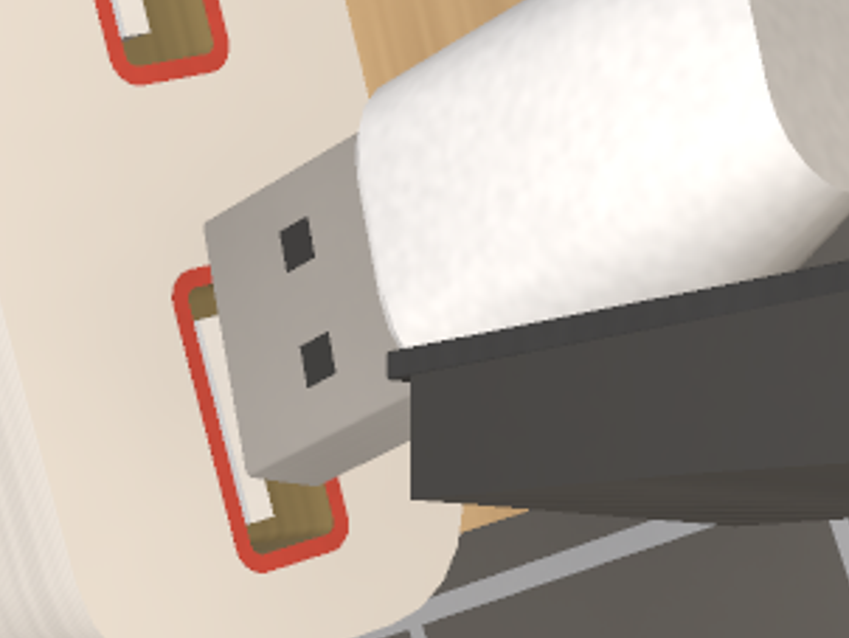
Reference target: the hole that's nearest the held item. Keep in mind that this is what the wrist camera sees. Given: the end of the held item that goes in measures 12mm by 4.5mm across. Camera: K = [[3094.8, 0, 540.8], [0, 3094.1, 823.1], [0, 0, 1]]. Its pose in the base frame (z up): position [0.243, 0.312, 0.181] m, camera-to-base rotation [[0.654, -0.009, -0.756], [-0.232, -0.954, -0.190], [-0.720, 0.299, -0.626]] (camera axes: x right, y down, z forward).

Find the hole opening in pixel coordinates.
(262, 413)
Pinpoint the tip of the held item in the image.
(258, 356)
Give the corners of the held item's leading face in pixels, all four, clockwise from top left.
(198, 223), (272, 239), (317, 488), (242, 478)
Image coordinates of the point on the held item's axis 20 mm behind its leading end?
(586, 179)
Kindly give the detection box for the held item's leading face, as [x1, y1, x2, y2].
[198, 223, 317, 488]
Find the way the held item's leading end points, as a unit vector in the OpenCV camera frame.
[-0.72, 0.26, 0.64]
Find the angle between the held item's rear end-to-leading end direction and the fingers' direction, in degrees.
18
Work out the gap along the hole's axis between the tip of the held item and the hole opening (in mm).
4.7
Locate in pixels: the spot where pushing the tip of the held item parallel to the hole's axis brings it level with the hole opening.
(198, 369)
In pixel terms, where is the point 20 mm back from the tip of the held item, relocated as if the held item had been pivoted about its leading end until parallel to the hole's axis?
(553, 294)
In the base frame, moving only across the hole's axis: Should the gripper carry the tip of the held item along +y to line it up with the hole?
no
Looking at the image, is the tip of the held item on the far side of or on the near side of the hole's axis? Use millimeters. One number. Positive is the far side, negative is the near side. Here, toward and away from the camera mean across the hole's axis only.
-3.0
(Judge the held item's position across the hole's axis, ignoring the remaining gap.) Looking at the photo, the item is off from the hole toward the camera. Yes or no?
Yes
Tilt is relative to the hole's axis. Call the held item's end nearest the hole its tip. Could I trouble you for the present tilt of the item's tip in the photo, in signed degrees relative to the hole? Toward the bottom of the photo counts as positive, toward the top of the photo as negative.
+12°
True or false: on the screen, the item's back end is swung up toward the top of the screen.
True
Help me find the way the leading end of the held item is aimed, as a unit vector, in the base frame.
[-0.96, -0.20, 0.19]
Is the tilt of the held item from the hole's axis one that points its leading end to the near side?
yes
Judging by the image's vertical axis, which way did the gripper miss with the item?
Up
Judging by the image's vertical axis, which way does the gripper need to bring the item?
Down
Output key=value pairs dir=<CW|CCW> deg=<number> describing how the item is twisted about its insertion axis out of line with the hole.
dir=CW deg=17
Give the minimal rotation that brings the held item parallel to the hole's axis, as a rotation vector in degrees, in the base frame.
[0, -11, -12]
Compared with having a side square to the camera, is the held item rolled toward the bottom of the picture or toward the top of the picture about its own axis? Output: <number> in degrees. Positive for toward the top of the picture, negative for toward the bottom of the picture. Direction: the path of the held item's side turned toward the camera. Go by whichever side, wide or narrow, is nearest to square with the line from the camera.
+27
